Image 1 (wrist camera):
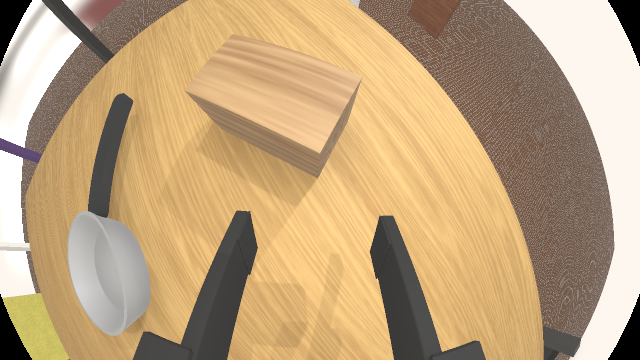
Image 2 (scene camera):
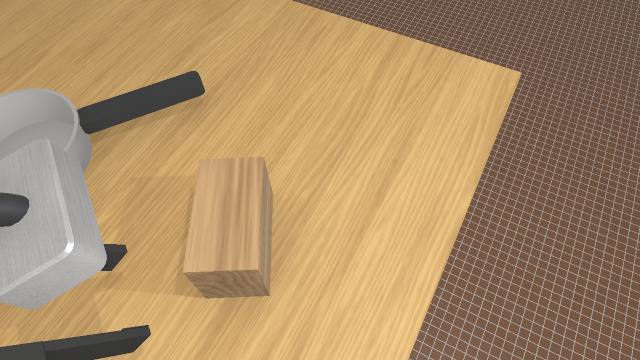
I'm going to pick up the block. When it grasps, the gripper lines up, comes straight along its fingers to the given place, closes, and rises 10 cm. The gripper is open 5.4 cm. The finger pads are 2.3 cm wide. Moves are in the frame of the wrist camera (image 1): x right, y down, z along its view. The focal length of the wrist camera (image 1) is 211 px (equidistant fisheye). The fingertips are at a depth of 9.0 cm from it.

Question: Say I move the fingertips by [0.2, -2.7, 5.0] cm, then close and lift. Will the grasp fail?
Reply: Yes

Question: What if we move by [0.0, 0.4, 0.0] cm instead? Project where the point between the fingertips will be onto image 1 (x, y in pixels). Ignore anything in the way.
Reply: [314, 243]

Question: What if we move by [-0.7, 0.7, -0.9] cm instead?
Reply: [296, 255]
